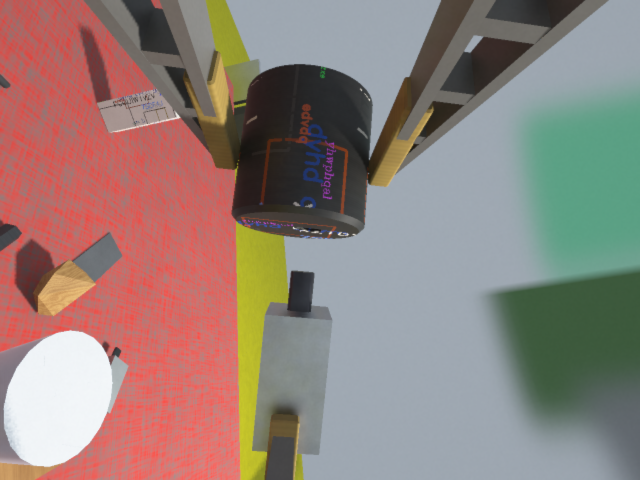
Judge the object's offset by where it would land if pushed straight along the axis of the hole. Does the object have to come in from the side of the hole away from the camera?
Yes
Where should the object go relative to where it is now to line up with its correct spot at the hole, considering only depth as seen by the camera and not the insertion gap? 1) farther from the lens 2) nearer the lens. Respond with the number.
2
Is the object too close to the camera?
No.
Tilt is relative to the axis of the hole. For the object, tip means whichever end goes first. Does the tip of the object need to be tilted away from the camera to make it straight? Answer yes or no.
yes
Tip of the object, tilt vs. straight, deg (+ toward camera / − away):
10°
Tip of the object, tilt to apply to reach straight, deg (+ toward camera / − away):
-10°
